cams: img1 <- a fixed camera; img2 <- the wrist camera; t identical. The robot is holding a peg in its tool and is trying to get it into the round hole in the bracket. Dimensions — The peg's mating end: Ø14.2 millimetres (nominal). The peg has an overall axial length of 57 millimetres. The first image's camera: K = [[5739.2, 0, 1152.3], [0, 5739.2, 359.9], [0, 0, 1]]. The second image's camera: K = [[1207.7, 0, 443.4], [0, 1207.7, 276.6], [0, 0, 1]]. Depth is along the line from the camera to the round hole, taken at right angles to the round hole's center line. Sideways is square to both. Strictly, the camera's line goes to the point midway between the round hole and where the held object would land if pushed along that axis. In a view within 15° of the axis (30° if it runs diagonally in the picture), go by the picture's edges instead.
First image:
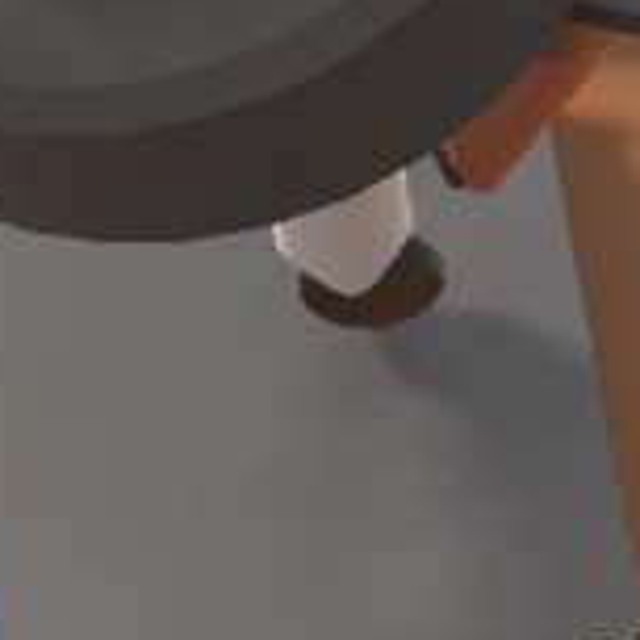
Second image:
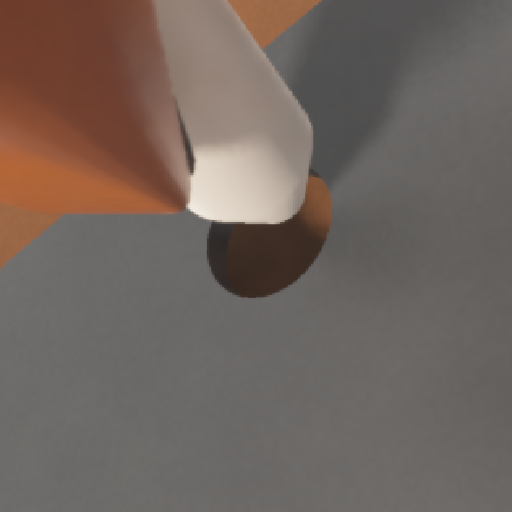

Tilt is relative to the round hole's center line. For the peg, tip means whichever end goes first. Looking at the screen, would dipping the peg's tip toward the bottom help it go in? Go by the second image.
No
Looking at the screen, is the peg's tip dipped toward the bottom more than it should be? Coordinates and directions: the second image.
Yes
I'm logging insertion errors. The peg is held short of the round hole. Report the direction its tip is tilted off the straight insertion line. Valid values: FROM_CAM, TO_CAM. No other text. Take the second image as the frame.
FROM_CAM
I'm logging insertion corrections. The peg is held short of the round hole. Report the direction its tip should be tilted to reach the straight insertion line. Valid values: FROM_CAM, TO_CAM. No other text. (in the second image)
TO_CAM
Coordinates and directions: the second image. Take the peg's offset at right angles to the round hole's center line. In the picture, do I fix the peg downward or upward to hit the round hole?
Fix it downward in the picture.
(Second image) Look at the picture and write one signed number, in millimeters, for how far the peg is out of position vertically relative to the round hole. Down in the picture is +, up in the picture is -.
-3.1 mm
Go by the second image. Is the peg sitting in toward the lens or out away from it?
in
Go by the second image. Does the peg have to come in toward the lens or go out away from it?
out
